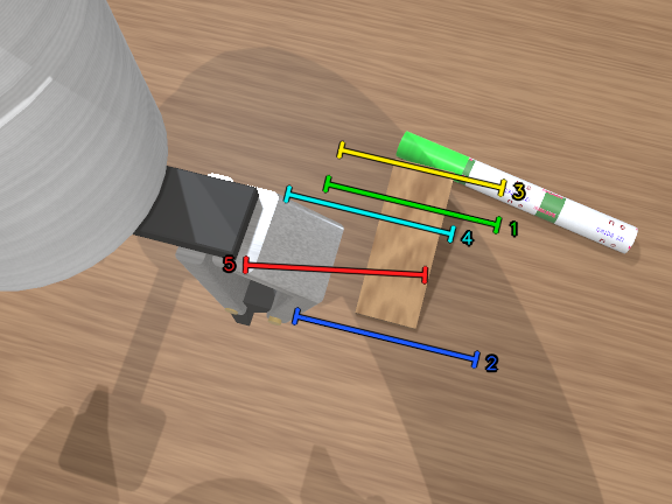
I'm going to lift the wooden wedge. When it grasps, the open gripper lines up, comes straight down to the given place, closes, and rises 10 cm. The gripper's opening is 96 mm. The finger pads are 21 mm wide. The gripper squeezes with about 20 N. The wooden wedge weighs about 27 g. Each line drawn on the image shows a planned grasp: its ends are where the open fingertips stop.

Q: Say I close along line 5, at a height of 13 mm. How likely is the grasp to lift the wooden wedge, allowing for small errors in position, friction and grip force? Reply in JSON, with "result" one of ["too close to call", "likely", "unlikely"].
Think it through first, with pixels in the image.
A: Open fingertips: (245, 264) and (424, 275)
Way in: a finger hits the wooden wedge at (434, 255).
Answer: {"result": "unlikely"}
